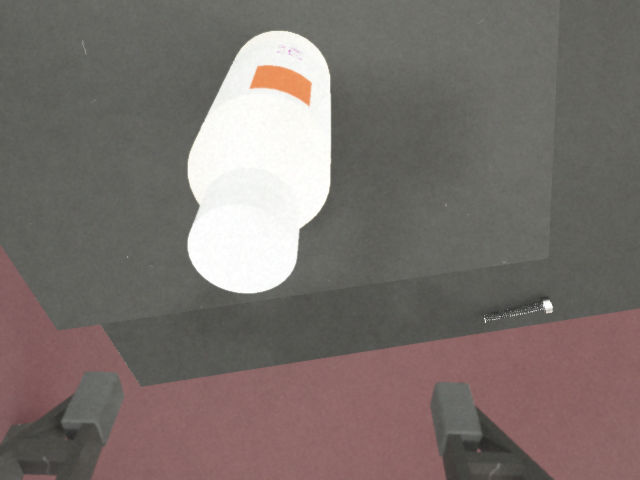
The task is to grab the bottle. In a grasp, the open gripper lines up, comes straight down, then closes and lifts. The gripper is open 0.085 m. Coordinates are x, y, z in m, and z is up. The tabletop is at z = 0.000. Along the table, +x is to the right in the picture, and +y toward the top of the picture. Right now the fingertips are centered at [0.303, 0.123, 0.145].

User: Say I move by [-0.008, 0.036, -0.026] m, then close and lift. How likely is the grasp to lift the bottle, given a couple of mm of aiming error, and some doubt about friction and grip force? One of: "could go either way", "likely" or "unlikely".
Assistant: likely

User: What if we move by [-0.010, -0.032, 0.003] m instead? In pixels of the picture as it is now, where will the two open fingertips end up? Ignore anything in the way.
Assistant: [107, 462] and [387, 470]

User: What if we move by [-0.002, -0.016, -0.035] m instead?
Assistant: [159, 334] and [405, 341]

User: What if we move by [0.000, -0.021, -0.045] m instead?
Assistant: [173, 326] and [406, 333]

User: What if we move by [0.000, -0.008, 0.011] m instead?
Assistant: [116, 437] and [434, 446]

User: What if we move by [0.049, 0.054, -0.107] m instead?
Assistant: [310, 67] and [534, 75]

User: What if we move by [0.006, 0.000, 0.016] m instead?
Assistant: [126, 435] and [466, 445]
